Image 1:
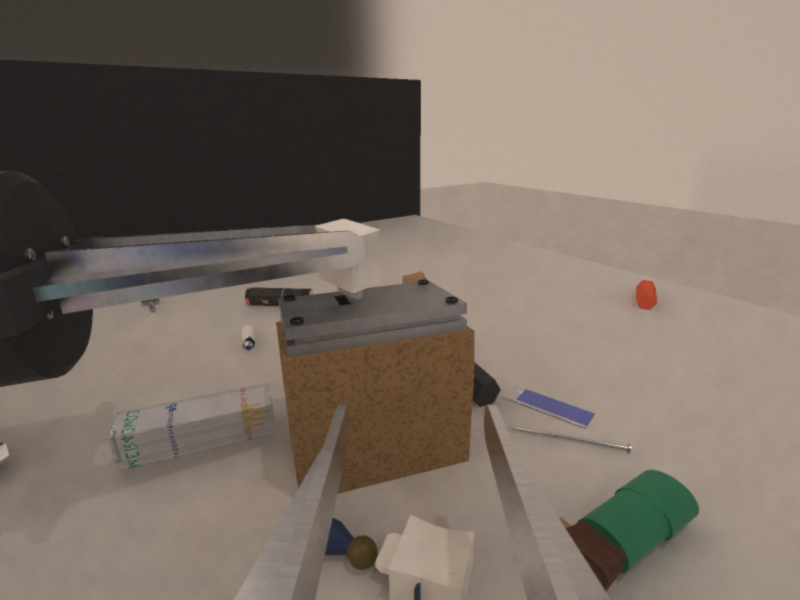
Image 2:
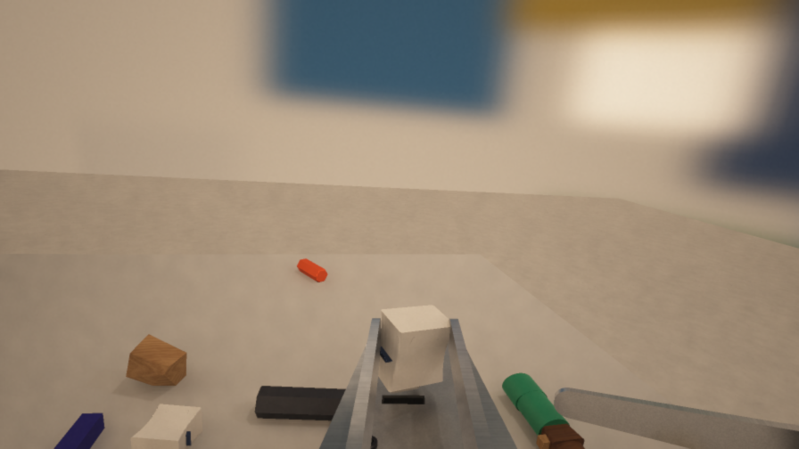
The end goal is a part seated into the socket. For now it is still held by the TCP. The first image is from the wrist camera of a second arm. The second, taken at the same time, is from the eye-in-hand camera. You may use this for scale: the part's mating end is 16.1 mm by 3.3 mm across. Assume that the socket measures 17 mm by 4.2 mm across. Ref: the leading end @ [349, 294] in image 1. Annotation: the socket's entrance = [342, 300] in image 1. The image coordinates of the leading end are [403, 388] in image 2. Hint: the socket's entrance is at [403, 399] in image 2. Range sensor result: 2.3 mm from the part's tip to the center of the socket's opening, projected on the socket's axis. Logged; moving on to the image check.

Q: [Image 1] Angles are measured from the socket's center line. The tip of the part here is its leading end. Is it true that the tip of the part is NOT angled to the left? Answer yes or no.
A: no
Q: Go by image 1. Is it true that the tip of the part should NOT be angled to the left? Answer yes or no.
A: yes
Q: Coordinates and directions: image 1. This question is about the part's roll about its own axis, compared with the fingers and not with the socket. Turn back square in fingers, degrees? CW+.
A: +29°
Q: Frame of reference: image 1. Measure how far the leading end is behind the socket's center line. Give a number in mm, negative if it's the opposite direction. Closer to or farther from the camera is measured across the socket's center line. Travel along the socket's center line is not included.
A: 0.6
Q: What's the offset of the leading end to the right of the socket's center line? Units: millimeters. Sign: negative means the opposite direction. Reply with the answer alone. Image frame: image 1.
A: 4.0
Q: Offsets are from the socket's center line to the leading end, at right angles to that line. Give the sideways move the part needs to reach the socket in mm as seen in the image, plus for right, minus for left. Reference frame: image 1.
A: -4.0 mm
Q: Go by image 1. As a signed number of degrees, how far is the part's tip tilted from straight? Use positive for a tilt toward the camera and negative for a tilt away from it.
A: -10°
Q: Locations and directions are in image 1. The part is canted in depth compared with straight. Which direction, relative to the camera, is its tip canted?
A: Away from the camera
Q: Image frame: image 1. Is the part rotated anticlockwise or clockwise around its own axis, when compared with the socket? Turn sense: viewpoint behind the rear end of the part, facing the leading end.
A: anticlockwise
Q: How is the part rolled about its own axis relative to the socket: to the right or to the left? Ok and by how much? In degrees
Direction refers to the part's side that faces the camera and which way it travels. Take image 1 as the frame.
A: 29 degrees right
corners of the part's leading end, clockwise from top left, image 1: [339, 291], [343, 290], [361, 298], [356, 299]
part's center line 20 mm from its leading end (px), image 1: [348, 258]
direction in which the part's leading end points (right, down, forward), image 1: [-0.01, 0.90, 0.44]
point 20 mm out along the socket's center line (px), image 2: [403, 358]
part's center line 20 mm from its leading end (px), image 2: [411, 349]
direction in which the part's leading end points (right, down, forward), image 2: [-0.17, 0.95, 0.26]
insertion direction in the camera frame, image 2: [0.00, 0.97, 0.26]
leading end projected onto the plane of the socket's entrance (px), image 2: [403, 393]
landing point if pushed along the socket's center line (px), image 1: [350, 299]
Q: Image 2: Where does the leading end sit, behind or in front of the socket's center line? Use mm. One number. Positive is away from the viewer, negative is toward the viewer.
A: 4.0
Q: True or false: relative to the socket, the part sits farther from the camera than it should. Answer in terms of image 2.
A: True
